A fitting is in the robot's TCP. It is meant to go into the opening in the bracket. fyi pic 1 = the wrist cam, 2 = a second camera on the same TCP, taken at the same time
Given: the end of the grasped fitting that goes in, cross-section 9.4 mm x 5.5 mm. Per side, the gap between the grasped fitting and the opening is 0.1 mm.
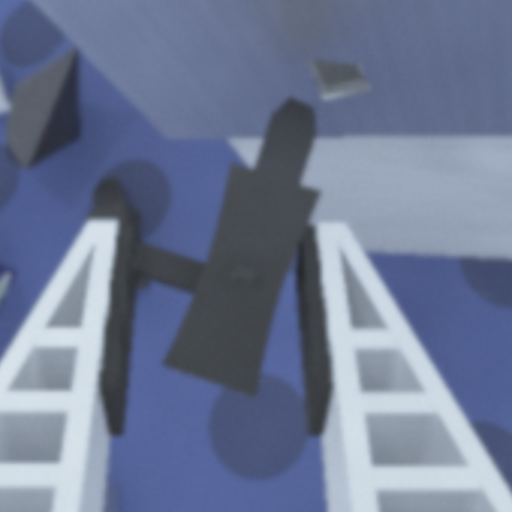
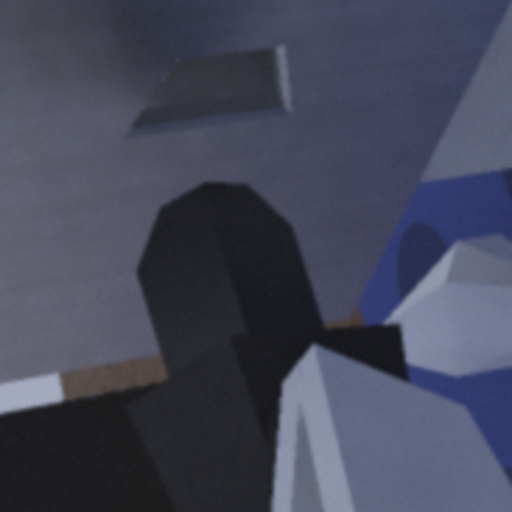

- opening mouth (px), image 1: [338, 79]
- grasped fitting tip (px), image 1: [301, 108]
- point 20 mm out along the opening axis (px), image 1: [318, 238]
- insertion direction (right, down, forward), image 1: [0.15, -0.95, 0.26]
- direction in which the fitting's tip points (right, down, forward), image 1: [0.32, -0.93, 0.17]
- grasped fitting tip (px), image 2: [210, 194]
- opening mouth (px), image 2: [220, 90]
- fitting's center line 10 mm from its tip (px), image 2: [260, 354]
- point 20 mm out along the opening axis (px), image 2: [339, 391]
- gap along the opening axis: 4.3 mm
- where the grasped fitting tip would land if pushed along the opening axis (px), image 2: [187, 134]
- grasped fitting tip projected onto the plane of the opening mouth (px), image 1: [305, 75]

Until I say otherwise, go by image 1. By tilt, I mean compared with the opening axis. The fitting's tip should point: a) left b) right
a

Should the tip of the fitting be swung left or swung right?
It should be swung left.

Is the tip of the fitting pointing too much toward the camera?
Yes

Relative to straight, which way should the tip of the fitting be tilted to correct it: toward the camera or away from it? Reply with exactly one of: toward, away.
away

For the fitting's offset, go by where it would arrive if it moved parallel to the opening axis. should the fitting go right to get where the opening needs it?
yes

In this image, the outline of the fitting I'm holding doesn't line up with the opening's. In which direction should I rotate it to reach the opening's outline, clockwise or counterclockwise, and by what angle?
Counterclockwise, 20°.

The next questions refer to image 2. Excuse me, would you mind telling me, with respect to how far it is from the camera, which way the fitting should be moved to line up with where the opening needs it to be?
Nearer the camera

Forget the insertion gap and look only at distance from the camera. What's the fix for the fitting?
Move it toward the camera.
